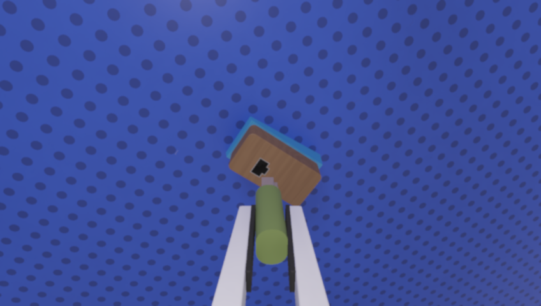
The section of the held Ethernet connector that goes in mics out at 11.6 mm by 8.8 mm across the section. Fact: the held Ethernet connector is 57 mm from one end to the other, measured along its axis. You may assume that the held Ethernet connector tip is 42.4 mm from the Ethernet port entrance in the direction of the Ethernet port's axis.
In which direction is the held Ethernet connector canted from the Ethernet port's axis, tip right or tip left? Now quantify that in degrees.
left, 2 deg
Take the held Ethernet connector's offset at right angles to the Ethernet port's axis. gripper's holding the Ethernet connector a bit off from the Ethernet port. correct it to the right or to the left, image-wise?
to the left
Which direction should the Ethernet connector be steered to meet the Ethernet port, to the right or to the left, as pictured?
It should be steered to the left.
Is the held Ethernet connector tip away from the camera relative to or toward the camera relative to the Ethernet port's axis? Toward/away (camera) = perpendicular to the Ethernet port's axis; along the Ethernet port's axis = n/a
toward
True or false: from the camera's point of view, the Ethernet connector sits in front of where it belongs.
True
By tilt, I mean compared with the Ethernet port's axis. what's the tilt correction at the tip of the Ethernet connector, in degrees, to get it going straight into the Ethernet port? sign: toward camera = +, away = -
+3°
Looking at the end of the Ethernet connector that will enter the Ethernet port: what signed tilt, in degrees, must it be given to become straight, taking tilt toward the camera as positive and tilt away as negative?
3°
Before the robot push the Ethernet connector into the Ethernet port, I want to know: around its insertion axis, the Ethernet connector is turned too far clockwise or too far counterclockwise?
Too far counterclockwise
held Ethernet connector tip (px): (267, 186)
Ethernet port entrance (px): (259, 167)
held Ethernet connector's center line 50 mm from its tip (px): (271, 237)
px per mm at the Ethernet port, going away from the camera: 1.3
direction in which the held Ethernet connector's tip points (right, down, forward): [-0.04, -0.35, 0.94]
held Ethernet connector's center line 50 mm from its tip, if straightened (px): (267, 242)
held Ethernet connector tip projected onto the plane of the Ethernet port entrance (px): (267, 156)
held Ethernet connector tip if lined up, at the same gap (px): (258, 199)
